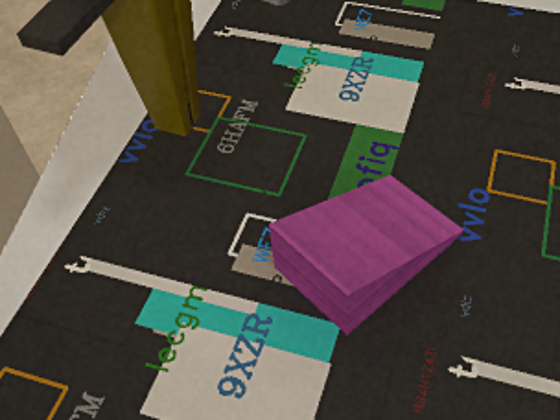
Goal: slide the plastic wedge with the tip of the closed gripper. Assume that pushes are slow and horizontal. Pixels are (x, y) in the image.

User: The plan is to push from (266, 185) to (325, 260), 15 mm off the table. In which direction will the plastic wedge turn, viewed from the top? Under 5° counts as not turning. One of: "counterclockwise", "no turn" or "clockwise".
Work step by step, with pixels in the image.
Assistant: In the image, it goes mostly down.
The center of mass is at (354, 249).
The push's line passes left of the center of mass.
Pushing down, left of the center of mass, turns it counterclockwise.
Answer: counterclockwise
